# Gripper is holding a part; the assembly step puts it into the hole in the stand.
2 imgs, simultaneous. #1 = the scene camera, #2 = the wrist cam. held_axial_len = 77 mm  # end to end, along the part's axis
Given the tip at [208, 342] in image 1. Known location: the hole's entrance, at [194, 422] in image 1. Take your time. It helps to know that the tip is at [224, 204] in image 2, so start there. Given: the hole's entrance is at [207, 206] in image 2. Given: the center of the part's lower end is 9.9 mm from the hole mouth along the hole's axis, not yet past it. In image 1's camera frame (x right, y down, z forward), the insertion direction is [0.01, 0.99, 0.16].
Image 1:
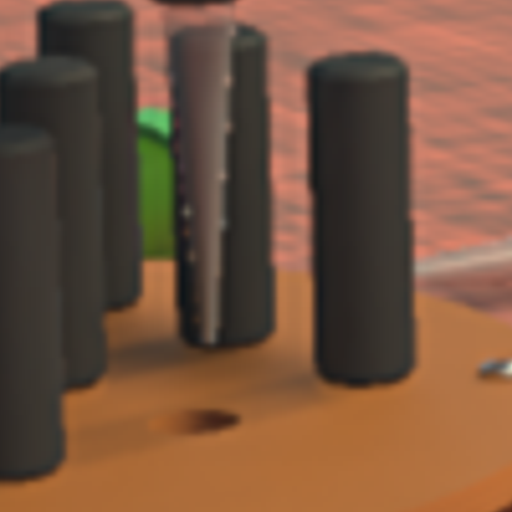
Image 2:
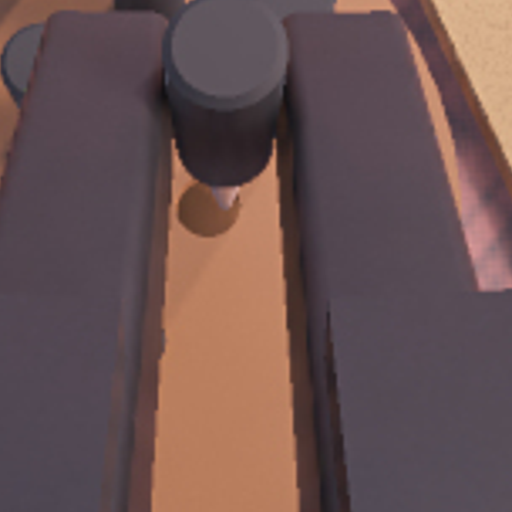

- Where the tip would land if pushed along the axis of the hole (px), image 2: [224, 216]
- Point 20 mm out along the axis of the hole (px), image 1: [188, 249]
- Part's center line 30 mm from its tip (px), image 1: [199, 79]
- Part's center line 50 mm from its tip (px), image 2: [224, 120]
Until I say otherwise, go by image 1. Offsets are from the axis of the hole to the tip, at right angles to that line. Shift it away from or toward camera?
Away
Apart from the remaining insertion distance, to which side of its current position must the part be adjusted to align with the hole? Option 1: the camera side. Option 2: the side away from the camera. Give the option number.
2
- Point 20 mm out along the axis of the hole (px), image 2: [205, 179]
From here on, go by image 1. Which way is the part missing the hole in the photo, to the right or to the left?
It's missing it to the right.
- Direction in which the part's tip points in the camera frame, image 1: [0.01, 0.99, 0.16]
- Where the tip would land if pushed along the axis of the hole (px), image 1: [210, 427]
